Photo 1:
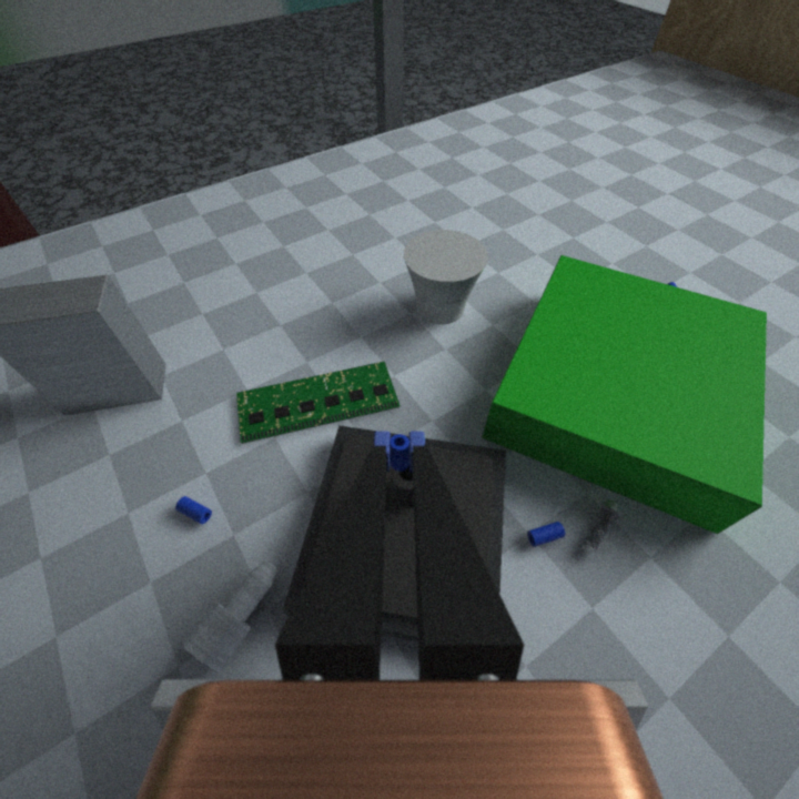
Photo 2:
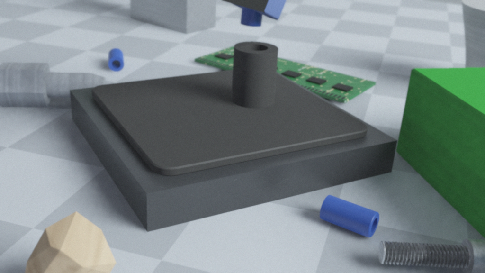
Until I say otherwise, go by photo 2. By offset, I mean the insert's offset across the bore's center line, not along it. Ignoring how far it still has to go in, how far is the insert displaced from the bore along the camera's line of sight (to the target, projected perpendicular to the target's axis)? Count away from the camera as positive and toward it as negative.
+3 mm
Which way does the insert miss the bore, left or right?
left
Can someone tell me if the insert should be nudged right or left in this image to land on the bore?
It should be nudged right.
